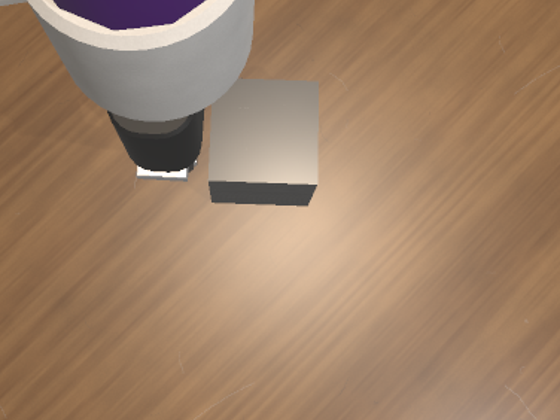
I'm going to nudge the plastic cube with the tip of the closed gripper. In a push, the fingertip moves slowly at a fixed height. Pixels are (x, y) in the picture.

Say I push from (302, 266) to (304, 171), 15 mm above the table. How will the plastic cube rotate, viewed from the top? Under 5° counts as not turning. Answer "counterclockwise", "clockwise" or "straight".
counterclockwise

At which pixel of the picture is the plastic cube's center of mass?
(262, 145)

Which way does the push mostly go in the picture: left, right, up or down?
up
